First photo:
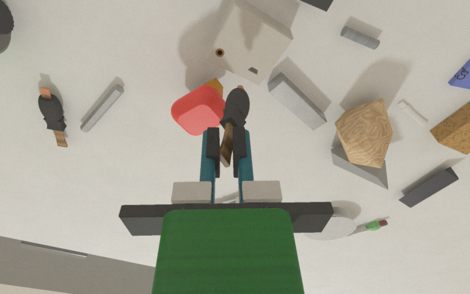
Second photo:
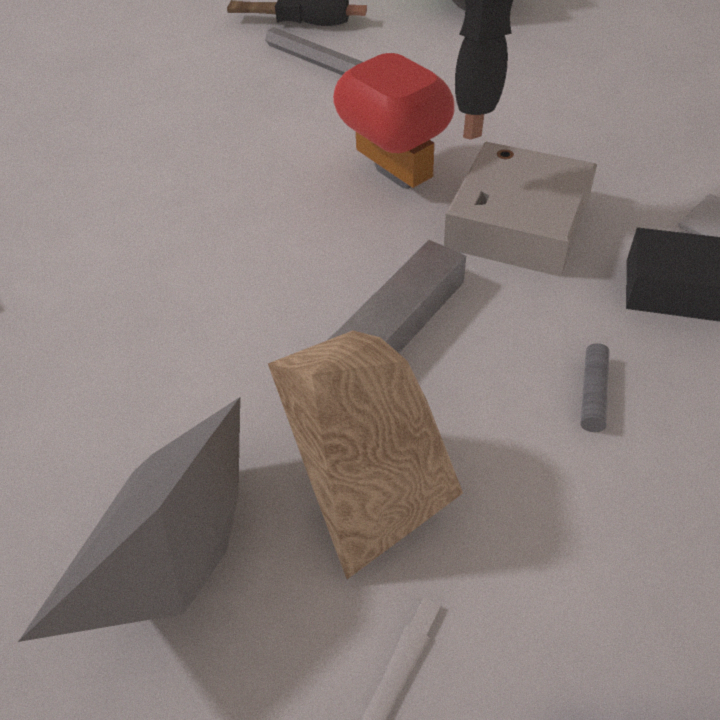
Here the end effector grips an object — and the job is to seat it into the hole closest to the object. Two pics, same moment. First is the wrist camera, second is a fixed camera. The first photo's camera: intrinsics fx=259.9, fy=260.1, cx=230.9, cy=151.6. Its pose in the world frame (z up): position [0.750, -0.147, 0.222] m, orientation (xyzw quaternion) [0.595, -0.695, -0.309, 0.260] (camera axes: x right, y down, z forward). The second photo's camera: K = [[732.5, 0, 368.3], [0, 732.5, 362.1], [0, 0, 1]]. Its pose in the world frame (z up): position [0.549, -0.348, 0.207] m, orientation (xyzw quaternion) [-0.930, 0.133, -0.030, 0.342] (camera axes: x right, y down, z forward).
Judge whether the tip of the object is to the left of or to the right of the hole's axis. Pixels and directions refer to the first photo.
left
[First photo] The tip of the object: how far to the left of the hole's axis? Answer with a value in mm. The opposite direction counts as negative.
9.6
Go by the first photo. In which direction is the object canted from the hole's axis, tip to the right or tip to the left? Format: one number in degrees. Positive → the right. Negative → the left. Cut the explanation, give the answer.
8.4
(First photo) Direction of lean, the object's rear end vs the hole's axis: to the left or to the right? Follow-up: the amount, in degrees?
8.4 degrees left
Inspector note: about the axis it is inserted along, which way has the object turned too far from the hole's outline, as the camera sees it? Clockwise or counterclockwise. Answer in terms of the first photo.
clockwise
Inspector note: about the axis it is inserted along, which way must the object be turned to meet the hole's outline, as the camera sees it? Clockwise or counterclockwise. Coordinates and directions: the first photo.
counterclockwise
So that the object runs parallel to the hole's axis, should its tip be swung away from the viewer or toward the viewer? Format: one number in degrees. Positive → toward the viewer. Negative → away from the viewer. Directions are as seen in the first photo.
5.0
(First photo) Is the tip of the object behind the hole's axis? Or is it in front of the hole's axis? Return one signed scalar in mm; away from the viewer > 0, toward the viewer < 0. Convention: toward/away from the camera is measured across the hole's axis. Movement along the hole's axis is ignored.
2.0
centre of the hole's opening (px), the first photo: [253, 70]
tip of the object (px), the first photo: [242, 88]
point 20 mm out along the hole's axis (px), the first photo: [255, 85]
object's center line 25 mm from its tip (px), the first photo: [237, 107]
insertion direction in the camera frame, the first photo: [0.01, -0.74, 0.67]
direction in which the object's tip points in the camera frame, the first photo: [0.16, -0.68, 0.72]
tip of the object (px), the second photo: [473, 136]
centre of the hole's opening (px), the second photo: [482, 198]
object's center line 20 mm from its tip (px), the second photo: [480, 79]
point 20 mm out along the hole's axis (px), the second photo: [487, 151]
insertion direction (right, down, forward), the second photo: [0.03, 0.64, 0.76]
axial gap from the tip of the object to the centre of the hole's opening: 20.1 mm
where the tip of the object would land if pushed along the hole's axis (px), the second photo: [469, 183]
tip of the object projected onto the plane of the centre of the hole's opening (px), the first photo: [241, 73]
